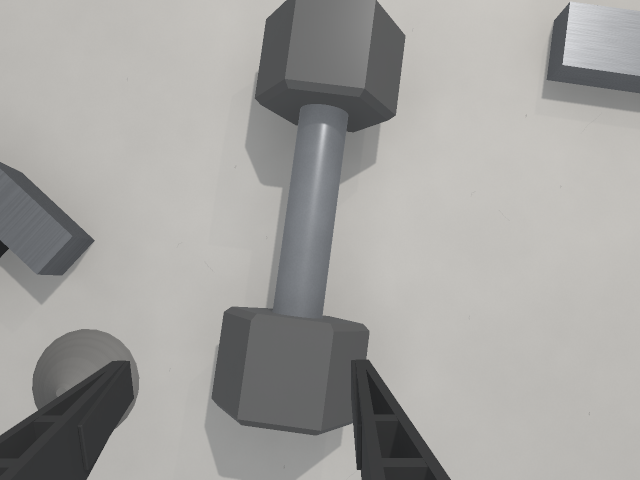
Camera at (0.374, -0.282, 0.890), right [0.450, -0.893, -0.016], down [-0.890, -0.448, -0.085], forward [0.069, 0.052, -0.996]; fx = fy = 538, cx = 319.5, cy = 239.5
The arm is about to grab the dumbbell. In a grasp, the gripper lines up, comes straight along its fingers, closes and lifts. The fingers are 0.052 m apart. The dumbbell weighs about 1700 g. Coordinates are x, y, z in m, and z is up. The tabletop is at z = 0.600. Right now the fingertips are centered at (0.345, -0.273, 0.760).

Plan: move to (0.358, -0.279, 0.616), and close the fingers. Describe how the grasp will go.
A finger hits the dumbbell on the way in.

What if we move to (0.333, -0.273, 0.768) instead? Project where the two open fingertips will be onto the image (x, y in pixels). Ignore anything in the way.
(95, 431) and (329, 431)

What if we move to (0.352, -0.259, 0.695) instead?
(175, 311) and (318, 310)
